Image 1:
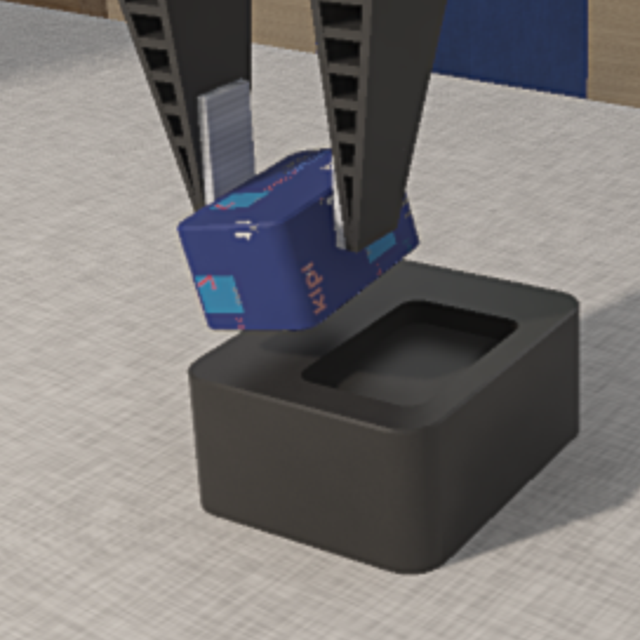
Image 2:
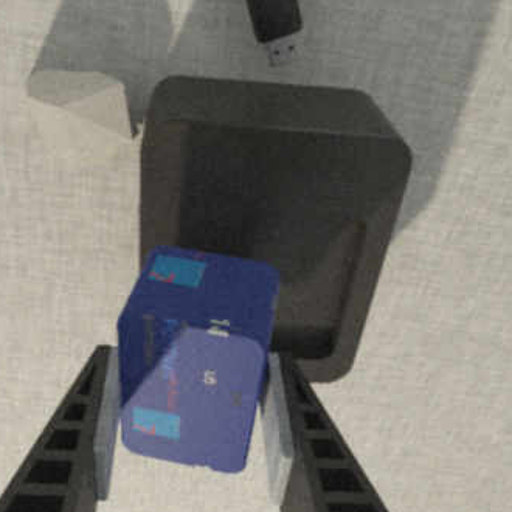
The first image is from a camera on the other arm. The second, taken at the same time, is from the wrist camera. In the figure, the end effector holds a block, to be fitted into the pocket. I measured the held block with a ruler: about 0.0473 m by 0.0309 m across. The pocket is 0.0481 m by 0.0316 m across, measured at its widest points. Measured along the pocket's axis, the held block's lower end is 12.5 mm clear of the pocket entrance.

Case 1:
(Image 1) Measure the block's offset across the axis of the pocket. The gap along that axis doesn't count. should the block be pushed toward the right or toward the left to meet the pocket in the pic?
toward the right
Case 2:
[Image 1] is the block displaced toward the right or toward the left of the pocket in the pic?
toward the left
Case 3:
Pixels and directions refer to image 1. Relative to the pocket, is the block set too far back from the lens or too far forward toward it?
Too far back from the lens, 9.5 mm.
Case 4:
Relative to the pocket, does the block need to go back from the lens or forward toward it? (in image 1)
Forward toward the lens, 9.5 mm.
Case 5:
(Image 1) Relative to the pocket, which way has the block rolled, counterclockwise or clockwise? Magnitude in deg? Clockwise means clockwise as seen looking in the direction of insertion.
0 degrees
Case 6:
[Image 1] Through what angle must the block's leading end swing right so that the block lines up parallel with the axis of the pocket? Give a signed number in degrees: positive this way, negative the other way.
-12
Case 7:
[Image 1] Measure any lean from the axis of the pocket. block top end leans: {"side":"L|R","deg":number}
{"side":"L","deg":12}
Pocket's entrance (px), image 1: (413, 349)
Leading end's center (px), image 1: (317, 285)
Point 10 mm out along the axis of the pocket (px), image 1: (411, 307)
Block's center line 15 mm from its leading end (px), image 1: (299, 224)
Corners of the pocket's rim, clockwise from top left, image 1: (291, 377), (410, 297), (526, 322), (416, 409)
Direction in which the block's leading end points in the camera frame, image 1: [0.24, 0.92, 0.30]
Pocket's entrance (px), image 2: (292, 291)
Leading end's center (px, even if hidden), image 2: (208, 328)
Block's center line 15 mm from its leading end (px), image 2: (195, 371)
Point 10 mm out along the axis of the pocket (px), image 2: (297, 314)
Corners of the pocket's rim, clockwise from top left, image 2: (243, 207), (371, 215), (332, 360), (224, 356)
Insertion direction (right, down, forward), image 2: [-0.03, -0.59, 0.81]
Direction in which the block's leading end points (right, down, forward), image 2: [0.18, -0.62, 0.76]
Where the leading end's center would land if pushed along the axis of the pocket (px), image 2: (207, 299)
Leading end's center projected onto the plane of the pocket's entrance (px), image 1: (320, 336)
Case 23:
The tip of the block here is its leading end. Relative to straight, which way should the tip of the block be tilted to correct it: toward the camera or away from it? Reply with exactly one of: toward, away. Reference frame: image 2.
away
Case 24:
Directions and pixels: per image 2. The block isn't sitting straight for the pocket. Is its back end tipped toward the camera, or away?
Away
